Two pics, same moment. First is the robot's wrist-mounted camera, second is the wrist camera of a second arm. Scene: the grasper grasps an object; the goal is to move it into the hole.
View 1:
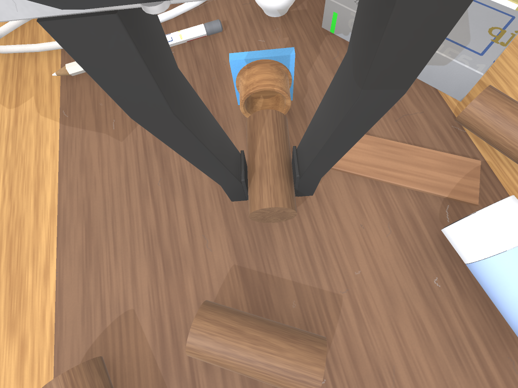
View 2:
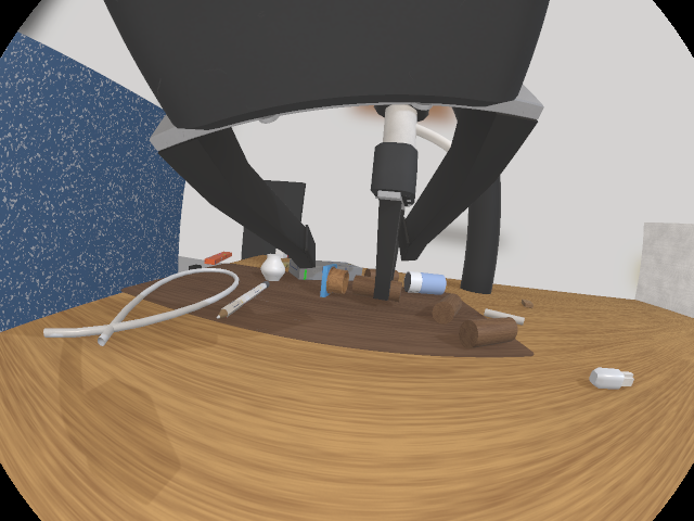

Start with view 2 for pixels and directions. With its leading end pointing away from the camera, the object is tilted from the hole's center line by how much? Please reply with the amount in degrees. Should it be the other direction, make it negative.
0

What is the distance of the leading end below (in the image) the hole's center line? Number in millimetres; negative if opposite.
+0.1

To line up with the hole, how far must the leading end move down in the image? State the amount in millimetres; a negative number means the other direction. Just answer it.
-0.1
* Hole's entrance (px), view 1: (265, 106)
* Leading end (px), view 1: (266, 123)
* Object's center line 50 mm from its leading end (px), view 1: (272, 204)
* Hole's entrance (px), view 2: (345, 282)
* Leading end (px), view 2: (354, 284)
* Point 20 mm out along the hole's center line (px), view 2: (361, 285)
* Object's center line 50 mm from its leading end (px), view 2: (395, 291)
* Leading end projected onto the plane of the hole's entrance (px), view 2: (345, 282)
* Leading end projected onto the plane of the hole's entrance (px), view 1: (265, 106)
